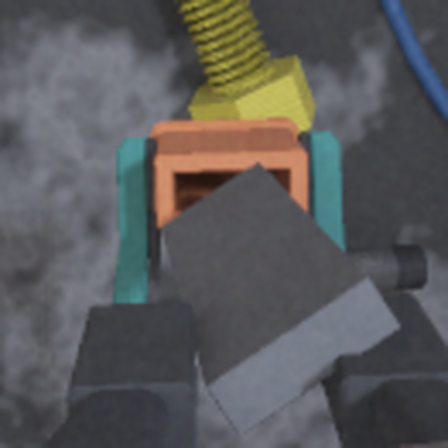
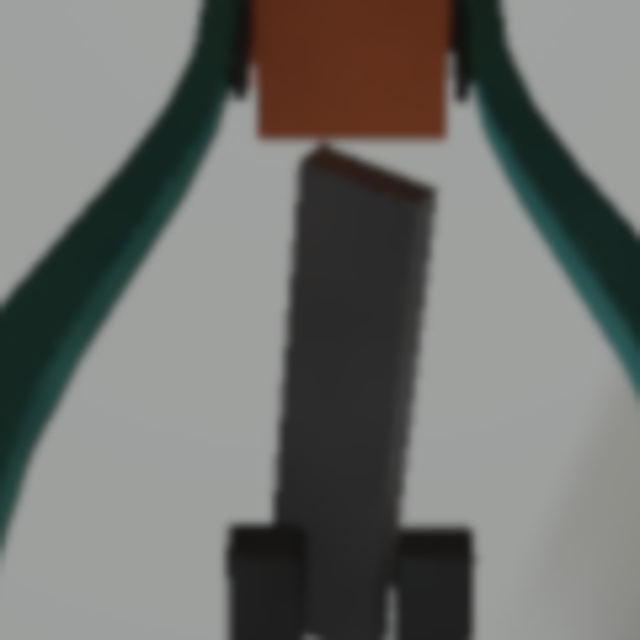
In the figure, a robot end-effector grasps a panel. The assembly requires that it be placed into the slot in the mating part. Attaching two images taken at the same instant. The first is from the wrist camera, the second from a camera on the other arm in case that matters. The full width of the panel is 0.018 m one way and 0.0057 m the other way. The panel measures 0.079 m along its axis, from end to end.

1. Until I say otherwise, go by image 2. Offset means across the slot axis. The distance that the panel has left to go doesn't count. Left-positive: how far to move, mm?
2.2 mm
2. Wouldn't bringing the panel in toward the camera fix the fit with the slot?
No
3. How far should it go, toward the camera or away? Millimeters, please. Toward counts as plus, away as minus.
-1.7 mm
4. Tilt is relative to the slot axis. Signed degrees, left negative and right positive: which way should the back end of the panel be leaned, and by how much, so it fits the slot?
+4°
